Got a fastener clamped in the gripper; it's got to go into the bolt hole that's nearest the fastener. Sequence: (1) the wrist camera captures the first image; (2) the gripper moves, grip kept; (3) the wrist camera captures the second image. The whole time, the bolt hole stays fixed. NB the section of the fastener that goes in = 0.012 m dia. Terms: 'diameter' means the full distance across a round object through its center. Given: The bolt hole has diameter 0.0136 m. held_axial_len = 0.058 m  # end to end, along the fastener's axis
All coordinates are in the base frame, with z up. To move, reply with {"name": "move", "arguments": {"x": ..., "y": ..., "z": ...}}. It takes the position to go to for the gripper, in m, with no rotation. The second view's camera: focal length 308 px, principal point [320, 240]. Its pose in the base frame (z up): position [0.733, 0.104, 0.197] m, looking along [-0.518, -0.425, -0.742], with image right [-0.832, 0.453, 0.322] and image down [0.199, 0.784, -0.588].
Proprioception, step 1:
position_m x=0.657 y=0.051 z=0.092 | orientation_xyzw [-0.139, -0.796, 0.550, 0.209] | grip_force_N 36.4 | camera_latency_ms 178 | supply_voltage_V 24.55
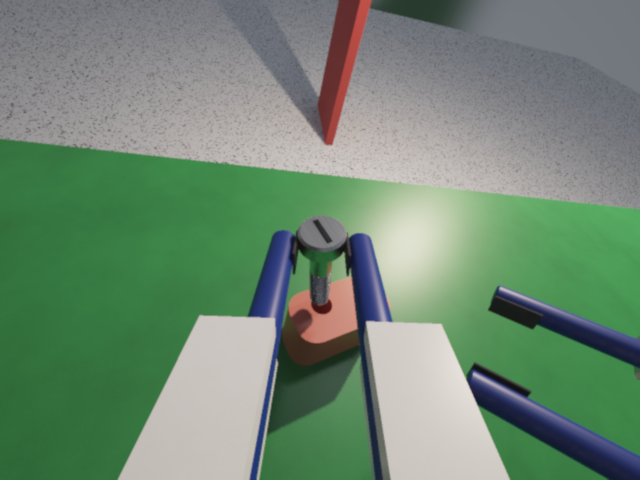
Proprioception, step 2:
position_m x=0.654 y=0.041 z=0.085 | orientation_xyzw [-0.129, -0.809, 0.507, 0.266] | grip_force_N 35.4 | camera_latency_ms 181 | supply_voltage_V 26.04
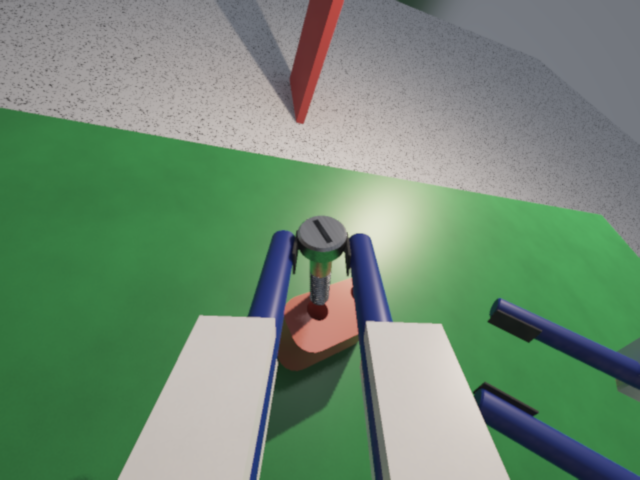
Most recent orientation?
[-0.129, -0.809, 0.507, 0.266]

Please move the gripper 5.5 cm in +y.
{"name": "move", "arguments": {"x": 0.654, "y": 0.096, "z": 0.085}}
